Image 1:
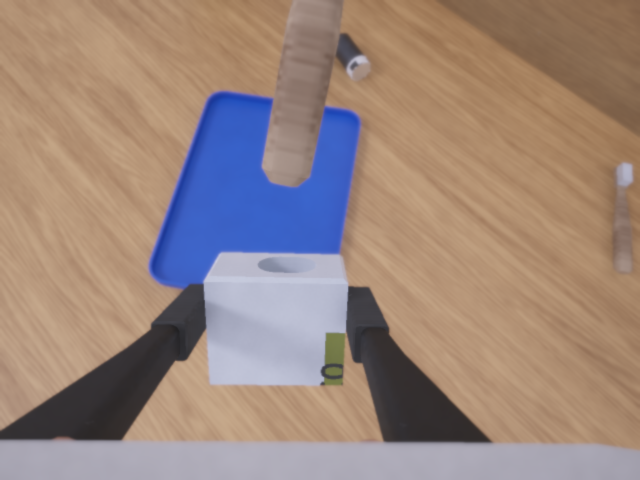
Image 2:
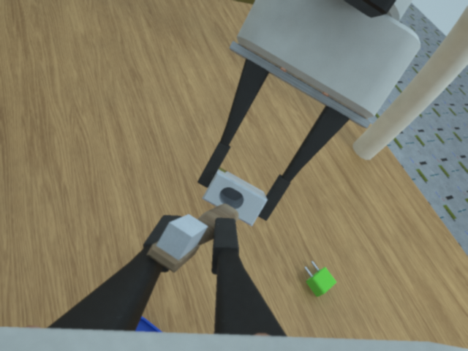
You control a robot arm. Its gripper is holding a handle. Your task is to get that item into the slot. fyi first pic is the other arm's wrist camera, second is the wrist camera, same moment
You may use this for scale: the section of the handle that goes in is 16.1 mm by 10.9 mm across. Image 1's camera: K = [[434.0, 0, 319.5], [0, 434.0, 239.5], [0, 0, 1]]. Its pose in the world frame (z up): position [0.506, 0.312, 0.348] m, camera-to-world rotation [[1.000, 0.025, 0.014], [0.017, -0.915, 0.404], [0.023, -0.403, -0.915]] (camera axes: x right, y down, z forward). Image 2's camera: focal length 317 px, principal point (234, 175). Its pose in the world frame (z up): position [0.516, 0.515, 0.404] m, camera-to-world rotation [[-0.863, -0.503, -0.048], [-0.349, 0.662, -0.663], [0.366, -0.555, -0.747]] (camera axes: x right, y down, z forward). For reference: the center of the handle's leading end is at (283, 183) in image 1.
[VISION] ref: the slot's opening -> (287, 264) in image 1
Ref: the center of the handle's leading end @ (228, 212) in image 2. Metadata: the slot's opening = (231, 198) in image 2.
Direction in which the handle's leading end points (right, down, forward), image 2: [0.16, -0.01, 0.99]
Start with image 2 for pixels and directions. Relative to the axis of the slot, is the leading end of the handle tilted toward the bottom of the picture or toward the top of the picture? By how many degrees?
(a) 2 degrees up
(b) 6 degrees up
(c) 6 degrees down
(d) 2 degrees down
c
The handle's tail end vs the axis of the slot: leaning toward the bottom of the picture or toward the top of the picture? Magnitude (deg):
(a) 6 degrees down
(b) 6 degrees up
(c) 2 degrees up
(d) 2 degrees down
b
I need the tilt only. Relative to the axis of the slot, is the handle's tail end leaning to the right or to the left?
Left
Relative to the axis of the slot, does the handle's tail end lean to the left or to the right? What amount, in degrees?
9 degrees left
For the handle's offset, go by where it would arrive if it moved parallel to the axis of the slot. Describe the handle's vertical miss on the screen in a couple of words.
Too far down
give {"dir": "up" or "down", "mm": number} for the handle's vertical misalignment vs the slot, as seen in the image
{"dir": "down", "mm": 5.3}
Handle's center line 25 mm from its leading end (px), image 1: (298, 106)
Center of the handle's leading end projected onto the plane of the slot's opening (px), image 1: (283, 258)
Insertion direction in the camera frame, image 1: [-0.03, 0.95, 0.31]
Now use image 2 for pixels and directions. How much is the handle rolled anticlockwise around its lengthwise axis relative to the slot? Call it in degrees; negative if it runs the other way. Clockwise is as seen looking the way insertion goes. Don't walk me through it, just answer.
-1
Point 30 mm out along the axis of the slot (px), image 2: (230, 206)
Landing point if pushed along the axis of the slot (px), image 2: (229, 204)
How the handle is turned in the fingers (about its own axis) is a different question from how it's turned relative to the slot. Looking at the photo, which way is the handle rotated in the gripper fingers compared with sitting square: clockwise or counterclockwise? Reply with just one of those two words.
clockwise
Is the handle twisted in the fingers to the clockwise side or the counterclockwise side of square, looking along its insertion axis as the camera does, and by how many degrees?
the clockwise side, 27 degrees
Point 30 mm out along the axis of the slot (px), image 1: (287, 176)
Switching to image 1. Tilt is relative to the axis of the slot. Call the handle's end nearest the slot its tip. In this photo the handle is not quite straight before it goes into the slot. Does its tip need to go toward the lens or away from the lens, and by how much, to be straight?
Toward the lens, 2°
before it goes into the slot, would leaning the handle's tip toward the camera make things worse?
no
